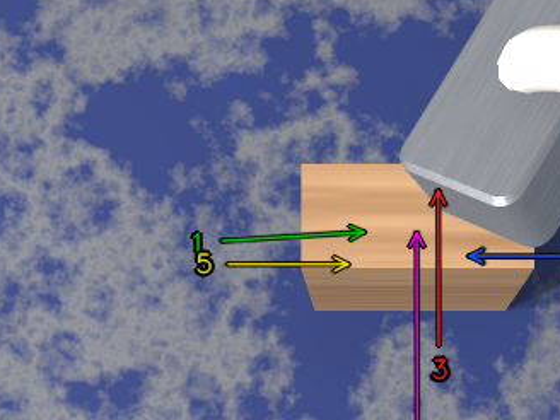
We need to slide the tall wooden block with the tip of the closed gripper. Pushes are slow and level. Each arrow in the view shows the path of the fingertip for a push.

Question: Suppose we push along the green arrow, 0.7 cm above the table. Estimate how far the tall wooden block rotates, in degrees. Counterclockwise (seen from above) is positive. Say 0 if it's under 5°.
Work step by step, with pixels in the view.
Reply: The push goes from [221, 240] to [363, 232].
In the view, it goes mostly right.
The center of mass is at [413, 244]. Projected to the push's height, it's at [410, 264].
The push's line passes above the center of mass.
Pushing right, above the center of mass, turns it clockwise.
Answer: -33
